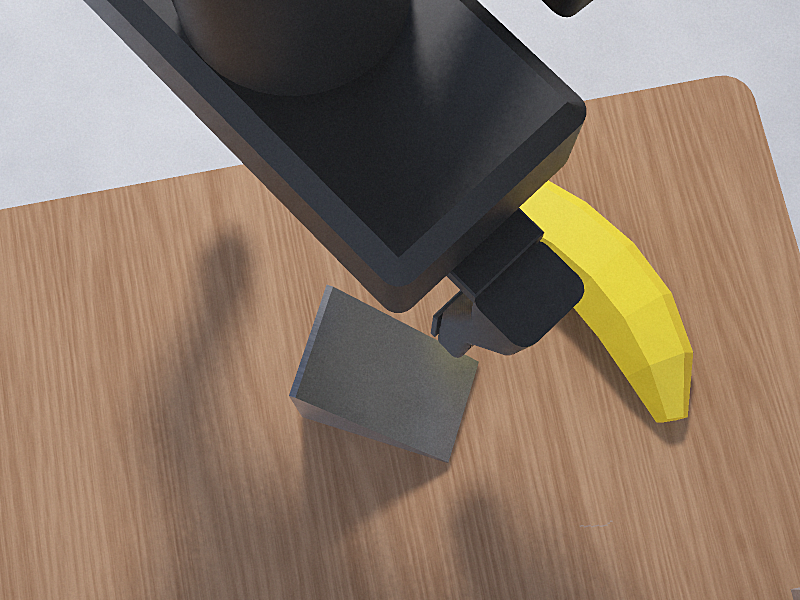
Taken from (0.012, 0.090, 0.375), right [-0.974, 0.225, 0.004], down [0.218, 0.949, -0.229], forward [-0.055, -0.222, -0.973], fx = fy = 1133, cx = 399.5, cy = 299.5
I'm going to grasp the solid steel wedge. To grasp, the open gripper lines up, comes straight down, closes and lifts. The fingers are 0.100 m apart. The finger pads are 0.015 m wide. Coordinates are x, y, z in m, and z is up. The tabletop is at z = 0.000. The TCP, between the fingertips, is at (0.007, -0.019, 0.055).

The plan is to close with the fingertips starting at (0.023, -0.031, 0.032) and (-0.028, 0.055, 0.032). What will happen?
It slips out of the fingers as they lift.
